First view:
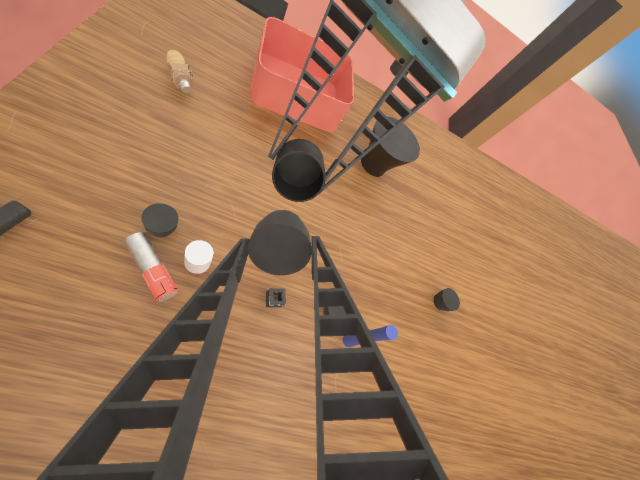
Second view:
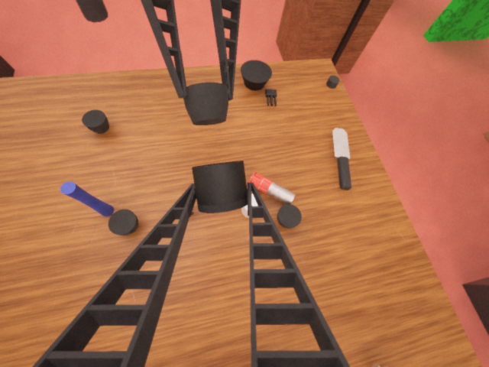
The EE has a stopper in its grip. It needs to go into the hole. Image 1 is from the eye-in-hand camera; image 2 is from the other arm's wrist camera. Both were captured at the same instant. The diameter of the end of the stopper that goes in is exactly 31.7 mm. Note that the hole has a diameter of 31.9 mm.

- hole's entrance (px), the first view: (298,178)
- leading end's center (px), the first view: (283,228)
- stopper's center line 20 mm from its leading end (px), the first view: (280,247)
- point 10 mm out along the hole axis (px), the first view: (298,184)
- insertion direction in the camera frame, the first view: [-0.03, -0.55, 0.83]
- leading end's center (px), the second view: (209,122)
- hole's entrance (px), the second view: (217,163)
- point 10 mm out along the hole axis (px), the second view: (215,148)
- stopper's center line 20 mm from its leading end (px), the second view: (205,94)
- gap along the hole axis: 30.6 mm
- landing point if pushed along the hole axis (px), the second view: (215,163)
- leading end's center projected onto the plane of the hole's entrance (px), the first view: (286,204)
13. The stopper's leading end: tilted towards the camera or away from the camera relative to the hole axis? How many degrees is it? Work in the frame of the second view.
0°
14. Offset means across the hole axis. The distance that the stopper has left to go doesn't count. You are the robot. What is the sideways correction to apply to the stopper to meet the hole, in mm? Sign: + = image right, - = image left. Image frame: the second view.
+1.7 mm
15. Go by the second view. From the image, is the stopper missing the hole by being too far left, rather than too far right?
Yes
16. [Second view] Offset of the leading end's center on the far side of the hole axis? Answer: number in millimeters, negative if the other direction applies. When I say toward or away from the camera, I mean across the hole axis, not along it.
21.0
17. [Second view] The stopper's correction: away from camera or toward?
Toward the camera.
